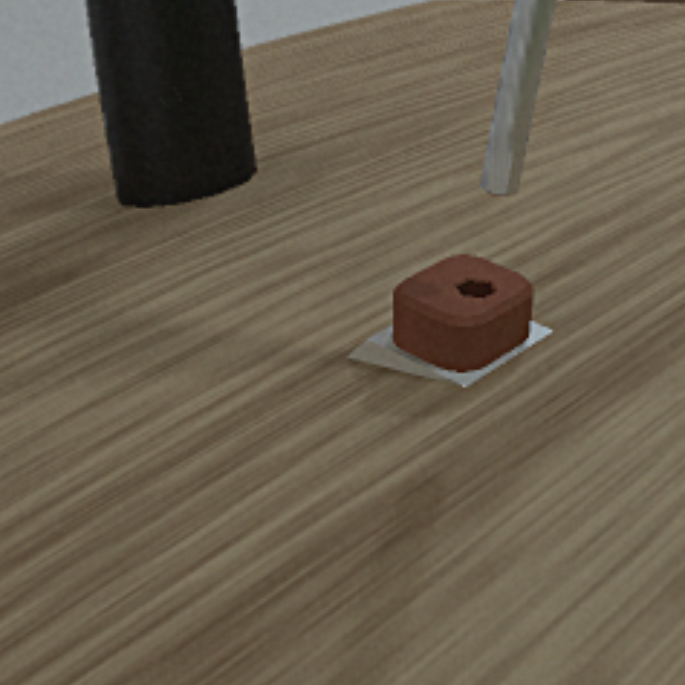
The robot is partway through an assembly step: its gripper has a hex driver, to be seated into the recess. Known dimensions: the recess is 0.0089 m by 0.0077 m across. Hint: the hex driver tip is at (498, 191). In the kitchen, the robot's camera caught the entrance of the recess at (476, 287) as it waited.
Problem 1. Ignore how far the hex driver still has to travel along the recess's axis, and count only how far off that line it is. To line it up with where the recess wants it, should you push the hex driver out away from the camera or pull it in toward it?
Push out

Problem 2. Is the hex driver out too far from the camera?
No

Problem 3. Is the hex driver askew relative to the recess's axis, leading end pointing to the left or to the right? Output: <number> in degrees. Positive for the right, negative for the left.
-5.4

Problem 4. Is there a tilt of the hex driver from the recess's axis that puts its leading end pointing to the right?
no

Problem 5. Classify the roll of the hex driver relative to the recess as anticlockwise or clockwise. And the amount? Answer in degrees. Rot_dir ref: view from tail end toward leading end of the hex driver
Can't tell exactly from this view: somewhere between 7.0° clockwise and 28.0° anticlockwise. A closer look or another angle would help.

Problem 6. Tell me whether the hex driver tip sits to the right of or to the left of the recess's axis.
right

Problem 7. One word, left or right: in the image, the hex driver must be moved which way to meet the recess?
left

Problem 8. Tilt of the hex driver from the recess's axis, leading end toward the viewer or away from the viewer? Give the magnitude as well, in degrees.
toward, 5.3°

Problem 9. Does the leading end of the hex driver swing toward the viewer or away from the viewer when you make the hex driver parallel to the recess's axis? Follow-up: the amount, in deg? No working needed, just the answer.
away, 5.3°
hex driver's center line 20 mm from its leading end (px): (516, 98)
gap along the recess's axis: 25.3 mm
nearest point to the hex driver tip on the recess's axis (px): (483, 181)
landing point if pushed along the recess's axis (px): (490, 297)
